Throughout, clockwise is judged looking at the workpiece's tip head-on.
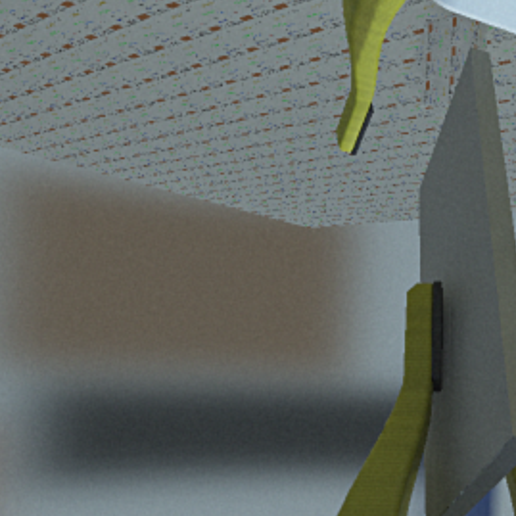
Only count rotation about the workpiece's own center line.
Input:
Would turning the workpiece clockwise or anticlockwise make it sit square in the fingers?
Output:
Clockwise
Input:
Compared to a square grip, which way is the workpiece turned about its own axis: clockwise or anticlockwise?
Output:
Anticlockwise
